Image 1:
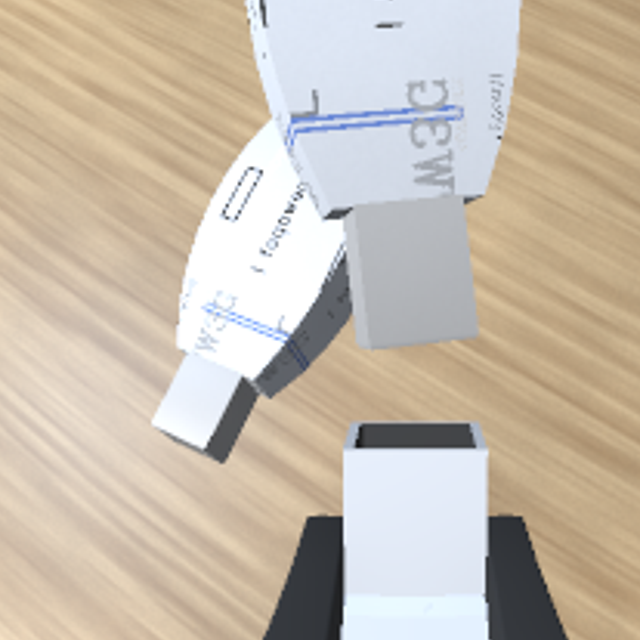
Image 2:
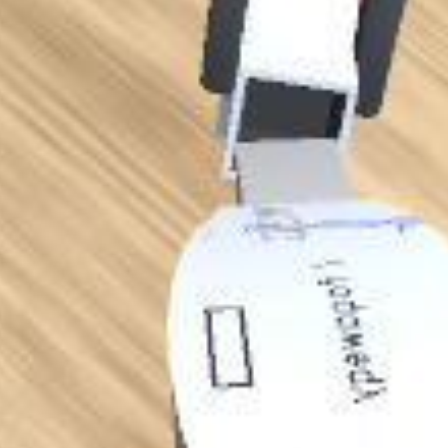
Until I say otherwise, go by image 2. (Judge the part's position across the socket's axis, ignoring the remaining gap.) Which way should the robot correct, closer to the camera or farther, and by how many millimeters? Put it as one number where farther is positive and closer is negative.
-2.8 mm

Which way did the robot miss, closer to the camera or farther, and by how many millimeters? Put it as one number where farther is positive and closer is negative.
+2.8 mm

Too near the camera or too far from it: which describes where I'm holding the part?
Too far from it.

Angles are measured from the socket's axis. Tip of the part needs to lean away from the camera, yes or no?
Yes

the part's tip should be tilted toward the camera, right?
no

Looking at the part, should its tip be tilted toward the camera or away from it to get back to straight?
away

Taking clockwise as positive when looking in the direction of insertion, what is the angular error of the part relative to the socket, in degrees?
-10.1°

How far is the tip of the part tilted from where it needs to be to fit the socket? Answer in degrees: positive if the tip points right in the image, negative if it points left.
-5.5°

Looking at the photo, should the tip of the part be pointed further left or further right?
It should be pointed further right.

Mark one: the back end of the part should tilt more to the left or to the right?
left
